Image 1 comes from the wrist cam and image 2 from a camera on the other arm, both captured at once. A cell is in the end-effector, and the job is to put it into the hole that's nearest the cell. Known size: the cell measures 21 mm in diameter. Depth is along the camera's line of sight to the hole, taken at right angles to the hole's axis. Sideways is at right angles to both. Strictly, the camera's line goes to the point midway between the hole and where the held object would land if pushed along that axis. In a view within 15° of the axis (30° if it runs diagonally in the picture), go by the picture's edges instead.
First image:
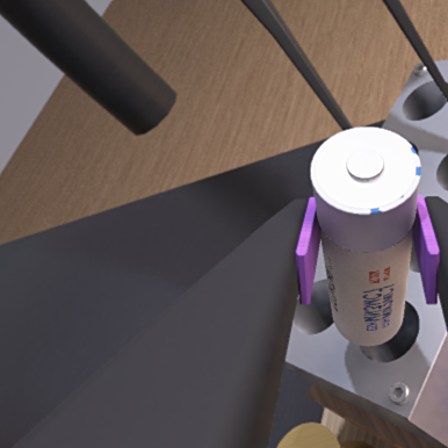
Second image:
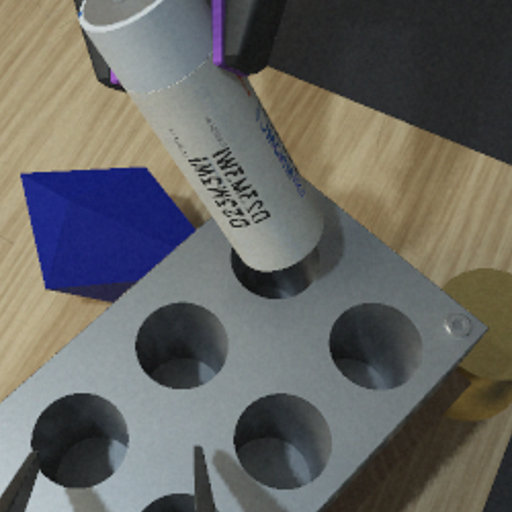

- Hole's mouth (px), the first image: [388, 329]
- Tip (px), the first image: [367, 312]
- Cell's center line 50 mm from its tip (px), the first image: [366, 223]
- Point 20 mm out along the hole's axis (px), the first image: [355, 301]
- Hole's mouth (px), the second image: [275, 258]
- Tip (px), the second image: [280, 235]
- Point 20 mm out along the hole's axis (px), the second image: [282, 218]
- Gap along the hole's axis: 12.2 mm
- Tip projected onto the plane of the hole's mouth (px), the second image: [276, 259]
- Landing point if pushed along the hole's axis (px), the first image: [387, 329]
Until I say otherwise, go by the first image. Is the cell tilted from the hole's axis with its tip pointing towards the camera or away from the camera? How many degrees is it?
Away, 25°
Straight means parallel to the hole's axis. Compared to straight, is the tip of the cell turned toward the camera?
No
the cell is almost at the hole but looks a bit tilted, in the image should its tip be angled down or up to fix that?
its tip should be angled up.
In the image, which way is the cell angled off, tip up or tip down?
Tip down
